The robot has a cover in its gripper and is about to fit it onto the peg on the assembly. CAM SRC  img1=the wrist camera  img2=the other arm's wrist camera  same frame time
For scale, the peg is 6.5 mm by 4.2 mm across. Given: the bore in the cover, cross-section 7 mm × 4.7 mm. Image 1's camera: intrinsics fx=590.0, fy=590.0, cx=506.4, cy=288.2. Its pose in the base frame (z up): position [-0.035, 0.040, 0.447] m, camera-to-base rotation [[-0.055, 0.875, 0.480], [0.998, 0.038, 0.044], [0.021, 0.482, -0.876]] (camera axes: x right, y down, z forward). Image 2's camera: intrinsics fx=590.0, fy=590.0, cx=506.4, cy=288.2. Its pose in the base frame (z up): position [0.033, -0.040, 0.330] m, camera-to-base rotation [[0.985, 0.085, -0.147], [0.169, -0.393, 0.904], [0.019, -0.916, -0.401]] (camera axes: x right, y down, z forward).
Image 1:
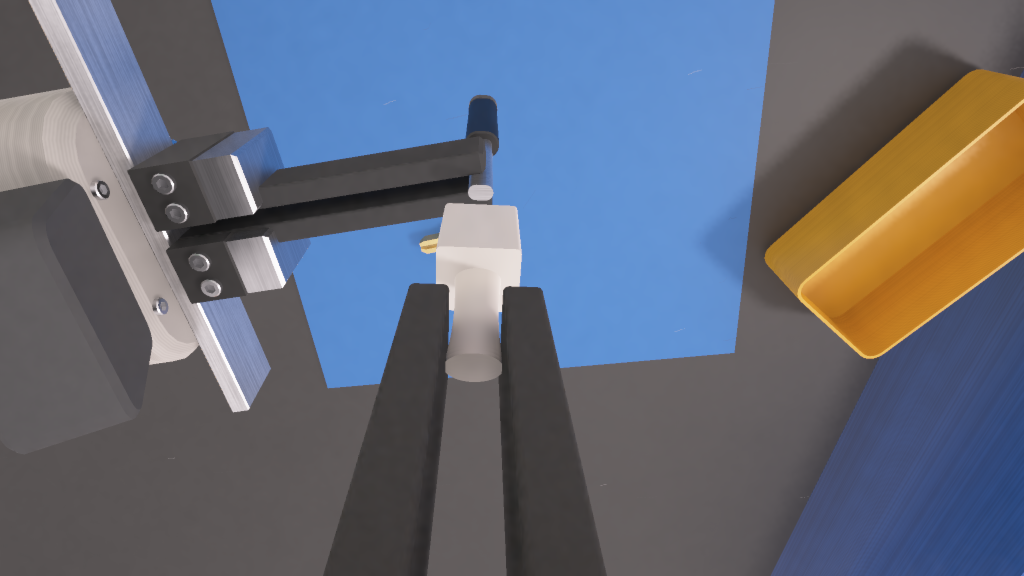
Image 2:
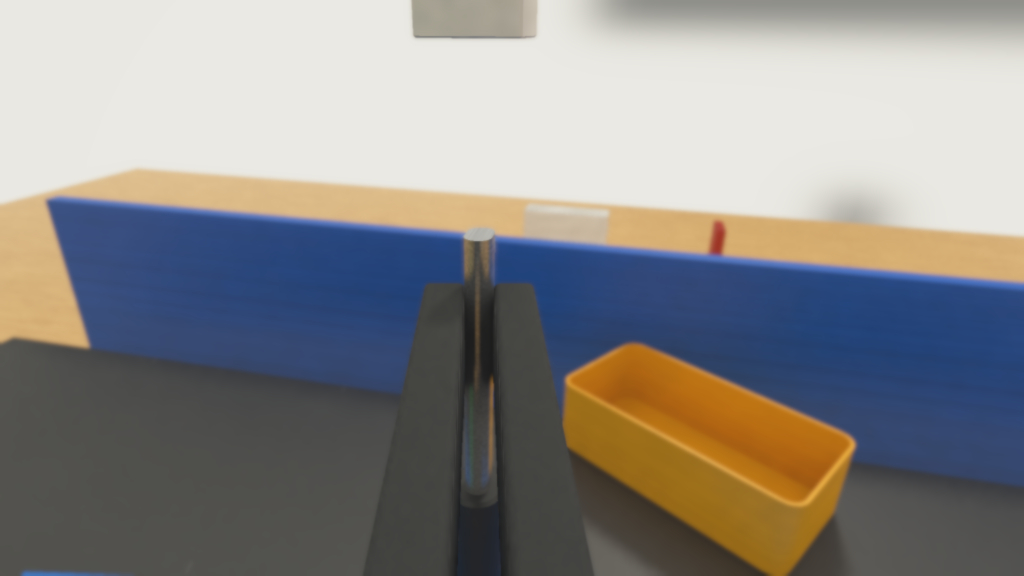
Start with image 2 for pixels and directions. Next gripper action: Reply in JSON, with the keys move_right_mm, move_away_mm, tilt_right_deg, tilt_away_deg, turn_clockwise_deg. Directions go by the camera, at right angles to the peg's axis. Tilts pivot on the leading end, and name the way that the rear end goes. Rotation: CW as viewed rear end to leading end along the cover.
{"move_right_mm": 0.1, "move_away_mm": -0.2, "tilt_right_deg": 1, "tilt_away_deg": 0, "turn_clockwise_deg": 0}

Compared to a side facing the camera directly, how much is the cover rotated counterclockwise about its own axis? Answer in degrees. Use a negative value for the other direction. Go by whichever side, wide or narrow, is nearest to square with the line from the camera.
-12.1

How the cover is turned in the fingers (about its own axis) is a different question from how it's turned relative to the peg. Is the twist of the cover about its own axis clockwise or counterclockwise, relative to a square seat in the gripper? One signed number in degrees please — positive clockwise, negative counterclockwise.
0.0
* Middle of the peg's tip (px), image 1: (480, 192)
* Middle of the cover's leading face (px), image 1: (480, 232)
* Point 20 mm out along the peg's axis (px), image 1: (479, 222)
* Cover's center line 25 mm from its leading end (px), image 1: (477, 285)
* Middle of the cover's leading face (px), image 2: (479, 38)
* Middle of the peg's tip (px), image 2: (479, 233)
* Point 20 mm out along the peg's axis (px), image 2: (480, 87)
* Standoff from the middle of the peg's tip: 25.9 mm
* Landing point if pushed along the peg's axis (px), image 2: (478, 233)
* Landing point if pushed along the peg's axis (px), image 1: (481, 192)
